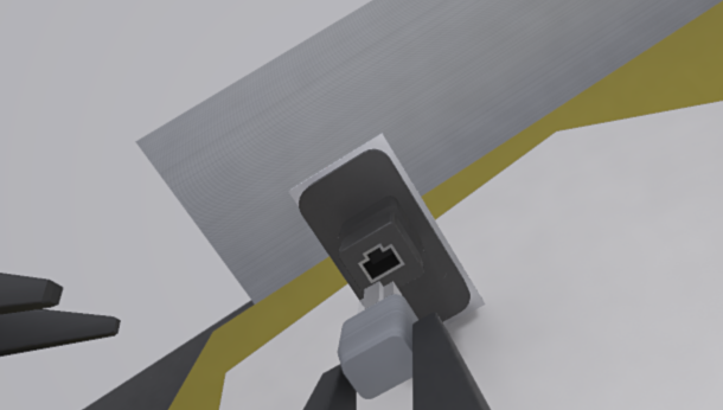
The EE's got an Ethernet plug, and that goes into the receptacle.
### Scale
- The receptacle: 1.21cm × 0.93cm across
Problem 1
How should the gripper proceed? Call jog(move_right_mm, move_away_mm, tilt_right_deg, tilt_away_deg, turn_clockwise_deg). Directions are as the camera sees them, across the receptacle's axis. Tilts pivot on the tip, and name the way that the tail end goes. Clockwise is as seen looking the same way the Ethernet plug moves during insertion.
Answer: jog(-0.3, 0.0, 0, 0, 0)
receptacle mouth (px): (381, 263)
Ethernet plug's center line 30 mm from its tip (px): (381, 362)
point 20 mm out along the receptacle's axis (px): (381, 287)
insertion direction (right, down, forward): [0.00, -0.21, 0.98]
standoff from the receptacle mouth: 28.3 mm
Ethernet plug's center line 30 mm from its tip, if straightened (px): (381, 362)
